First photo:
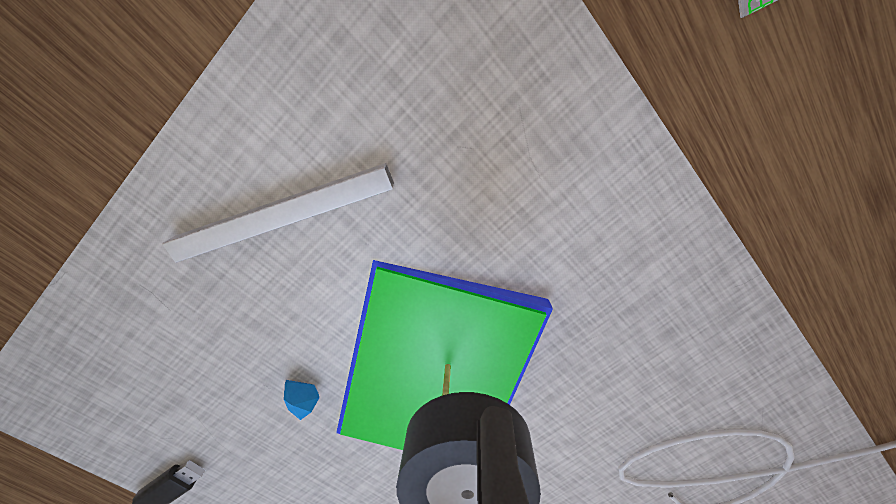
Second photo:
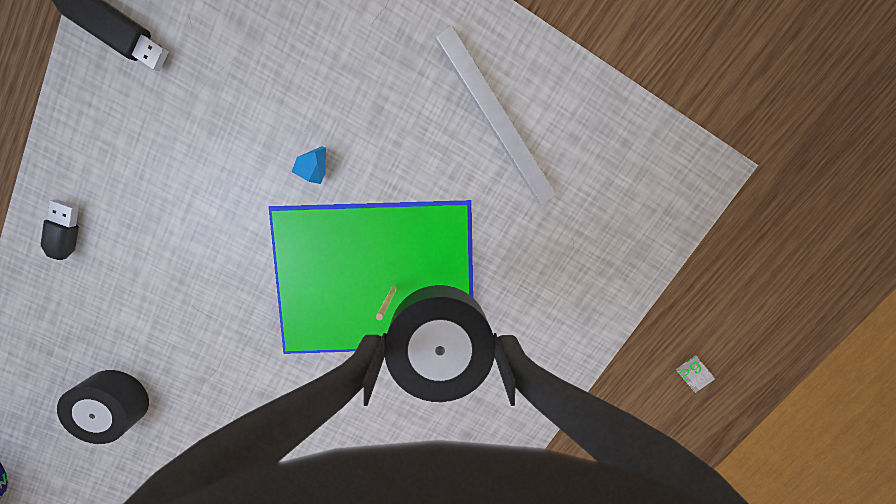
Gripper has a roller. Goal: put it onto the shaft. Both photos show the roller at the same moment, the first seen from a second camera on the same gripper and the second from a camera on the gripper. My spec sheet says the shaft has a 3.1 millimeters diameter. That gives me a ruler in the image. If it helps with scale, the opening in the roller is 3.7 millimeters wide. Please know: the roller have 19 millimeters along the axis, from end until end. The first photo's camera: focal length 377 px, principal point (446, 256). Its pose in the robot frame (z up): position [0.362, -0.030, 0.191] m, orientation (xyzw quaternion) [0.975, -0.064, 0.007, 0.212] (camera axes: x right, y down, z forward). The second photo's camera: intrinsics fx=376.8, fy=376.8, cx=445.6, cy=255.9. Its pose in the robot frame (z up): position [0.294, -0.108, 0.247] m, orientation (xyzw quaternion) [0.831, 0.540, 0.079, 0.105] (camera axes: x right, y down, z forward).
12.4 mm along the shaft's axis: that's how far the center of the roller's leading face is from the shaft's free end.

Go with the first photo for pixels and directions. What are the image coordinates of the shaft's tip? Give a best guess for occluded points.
(439, 458)
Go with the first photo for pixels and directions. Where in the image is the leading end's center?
(467, 439)
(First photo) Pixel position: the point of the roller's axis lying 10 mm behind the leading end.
(467, 465)
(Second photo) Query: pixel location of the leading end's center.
(439, 332)
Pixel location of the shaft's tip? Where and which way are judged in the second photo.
(379, 316)
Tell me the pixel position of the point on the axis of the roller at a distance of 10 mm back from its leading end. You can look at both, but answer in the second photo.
(439, 341)
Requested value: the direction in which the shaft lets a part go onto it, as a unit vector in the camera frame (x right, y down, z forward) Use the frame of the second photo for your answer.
[-0.01, -0.15, 0.99]
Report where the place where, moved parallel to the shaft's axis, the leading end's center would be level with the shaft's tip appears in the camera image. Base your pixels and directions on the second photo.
(439, 322)
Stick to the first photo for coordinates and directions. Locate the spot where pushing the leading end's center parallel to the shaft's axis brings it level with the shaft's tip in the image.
(468, 410)
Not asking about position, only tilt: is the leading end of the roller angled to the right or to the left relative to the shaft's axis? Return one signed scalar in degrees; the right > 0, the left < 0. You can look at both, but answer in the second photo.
-1
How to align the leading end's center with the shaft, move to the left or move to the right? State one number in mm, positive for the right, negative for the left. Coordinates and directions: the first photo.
-10
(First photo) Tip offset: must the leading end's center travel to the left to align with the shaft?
Yes
